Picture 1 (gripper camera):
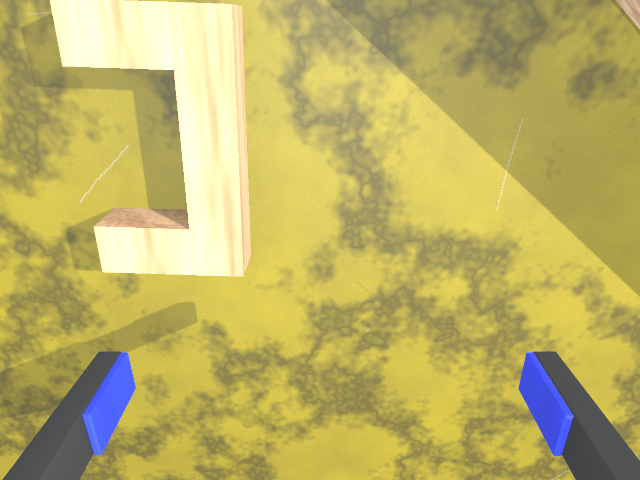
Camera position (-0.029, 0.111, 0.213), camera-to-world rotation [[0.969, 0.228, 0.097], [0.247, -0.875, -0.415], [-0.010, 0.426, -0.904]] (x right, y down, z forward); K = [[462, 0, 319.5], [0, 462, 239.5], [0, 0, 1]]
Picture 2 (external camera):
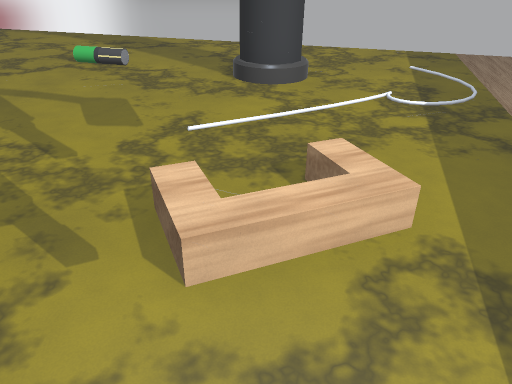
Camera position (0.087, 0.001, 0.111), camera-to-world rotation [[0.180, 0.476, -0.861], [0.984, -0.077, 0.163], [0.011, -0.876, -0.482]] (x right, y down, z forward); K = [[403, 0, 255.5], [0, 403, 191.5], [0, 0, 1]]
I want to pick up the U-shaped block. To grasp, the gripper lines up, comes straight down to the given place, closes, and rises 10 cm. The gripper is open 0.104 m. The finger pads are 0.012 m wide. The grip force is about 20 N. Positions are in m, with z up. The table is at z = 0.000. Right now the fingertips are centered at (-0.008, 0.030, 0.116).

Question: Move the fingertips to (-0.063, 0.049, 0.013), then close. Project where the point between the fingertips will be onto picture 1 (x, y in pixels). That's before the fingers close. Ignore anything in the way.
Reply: (215, 153)

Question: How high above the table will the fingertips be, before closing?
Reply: 0.013 m

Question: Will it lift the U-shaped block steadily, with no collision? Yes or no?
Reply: Yes
